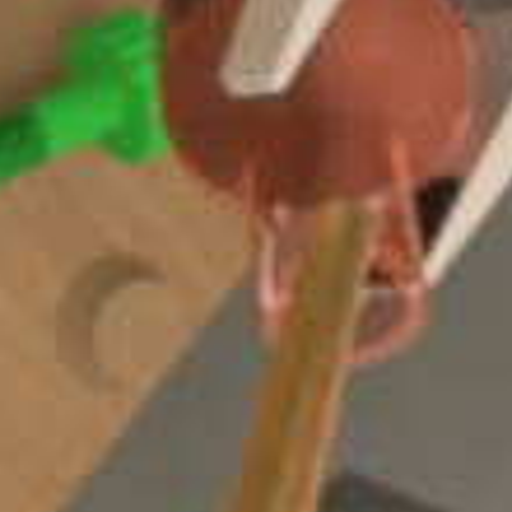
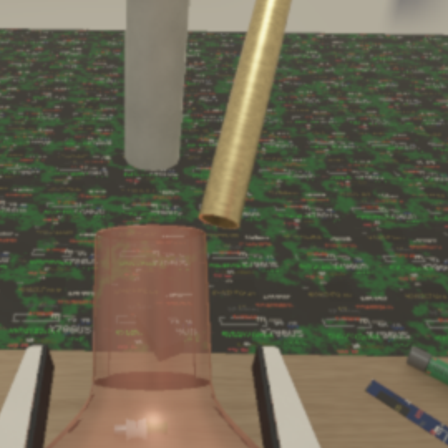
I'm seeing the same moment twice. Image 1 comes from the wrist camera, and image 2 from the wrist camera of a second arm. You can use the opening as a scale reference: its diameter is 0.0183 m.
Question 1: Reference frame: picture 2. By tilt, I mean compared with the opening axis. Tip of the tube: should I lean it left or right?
Right.
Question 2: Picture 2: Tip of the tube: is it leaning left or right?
Left.
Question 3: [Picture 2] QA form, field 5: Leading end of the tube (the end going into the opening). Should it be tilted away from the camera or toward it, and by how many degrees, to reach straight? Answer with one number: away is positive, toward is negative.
6°
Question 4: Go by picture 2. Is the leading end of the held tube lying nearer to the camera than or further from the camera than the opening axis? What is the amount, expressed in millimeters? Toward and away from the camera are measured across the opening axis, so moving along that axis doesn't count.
nearer, 6.5 mm
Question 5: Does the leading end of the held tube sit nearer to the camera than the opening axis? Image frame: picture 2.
yes
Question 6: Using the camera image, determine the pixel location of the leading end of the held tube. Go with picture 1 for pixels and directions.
(341,229)
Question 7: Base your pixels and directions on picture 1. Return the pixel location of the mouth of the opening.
(341,309)
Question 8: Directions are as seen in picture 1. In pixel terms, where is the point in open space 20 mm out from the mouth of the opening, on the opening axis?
(354,413)
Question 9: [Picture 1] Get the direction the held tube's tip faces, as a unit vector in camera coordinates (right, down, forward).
[0.26, -0.52, 0.81]
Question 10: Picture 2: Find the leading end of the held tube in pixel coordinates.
(218,221)
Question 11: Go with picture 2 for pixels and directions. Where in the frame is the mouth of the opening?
(150,233)
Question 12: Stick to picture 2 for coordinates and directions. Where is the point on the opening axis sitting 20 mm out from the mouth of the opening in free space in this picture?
(149,149)
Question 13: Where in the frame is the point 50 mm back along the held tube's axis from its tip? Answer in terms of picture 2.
(266,29)
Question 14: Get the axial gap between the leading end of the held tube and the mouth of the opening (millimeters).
1.4 mm
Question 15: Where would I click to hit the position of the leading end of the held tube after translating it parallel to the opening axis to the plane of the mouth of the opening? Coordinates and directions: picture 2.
(219,228)
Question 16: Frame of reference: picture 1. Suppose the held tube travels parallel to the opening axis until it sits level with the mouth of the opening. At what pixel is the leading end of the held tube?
(341,222)
